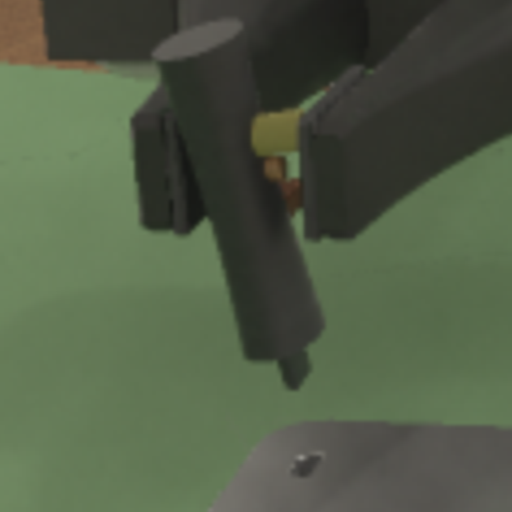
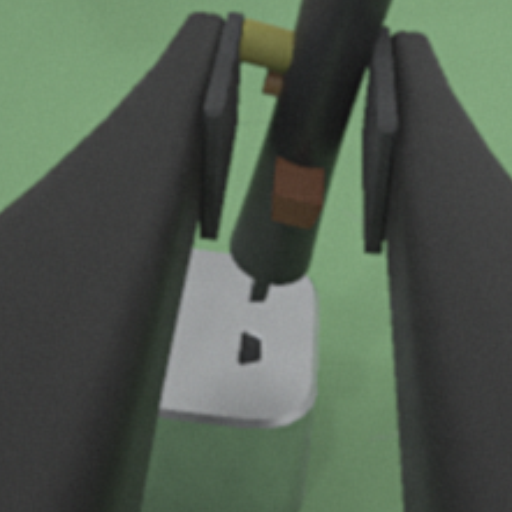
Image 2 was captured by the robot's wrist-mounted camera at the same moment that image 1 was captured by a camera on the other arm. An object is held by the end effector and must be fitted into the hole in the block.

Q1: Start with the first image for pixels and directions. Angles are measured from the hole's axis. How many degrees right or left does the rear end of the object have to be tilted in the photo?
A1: 10° right.
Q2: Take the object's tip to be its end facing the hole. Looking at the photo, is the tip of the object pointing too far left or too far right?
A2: It's pointing too far right.
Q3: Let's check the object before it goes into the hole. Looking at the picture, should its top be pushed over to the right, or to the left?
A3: Right
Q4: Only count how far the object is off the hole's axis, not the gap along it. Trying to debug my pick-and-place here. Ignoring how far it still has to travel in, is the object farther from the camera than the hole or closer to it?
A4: Farther
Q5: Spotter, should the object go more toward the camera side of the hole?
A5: Yes
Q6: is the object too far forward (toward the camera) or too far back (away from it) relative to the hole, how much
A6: too far back, 1 mm
